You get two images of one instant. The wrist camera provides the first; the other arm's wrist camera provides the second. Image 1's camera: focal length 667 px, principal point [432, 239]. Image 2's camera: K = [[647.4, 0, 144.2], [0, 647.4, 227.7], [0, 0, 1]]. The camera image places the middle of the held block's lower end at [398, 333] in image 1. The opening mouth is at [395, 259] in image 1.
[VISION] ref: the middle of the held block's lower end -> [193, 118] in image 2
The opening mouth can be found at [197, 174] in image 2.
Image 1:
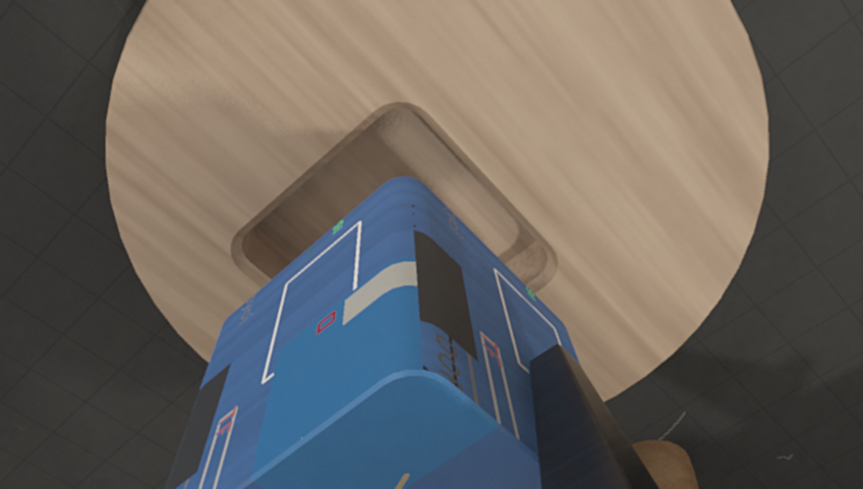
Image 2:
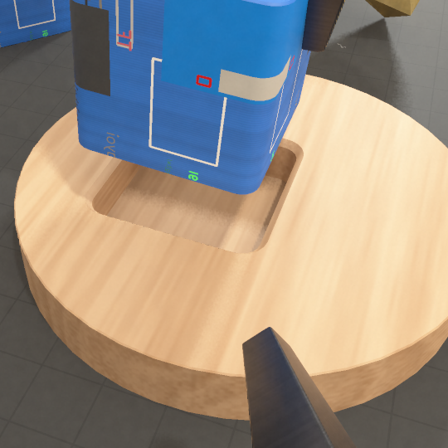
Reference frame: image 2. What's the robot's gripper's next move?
Tilt the held block's rear end 2 degrees left, pivoting on its leading end. Move the held block 2 mm right and 3 mm away from the camera. Then push it straight in.
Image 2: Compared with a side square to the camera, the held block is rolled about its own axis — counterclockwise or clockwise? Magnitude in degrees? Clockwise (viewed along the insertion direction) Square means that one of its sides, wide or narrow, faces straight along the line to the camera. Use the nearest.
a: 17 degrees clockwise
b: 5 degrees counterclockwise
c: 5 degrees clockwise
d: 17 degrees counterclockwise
a
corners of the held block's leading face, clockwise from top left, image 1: [211, 330], [405, 163], [576, 335], [392, 462]
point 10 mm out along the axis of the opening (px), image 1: [393, 285]
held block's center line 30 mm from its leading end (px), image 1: [400, 452]
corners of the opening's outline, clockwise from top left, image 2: [153, 112], [301, 146], [254, 253], [84, 204]
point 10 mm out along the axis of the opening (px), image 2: [199, 147]
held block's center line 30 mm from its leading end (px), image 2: [202, 19]
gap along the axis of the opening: 22 mm
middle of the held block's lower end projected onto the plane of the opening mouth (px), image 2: [191, 179]
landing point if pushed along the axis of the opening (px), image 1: [401, 270]
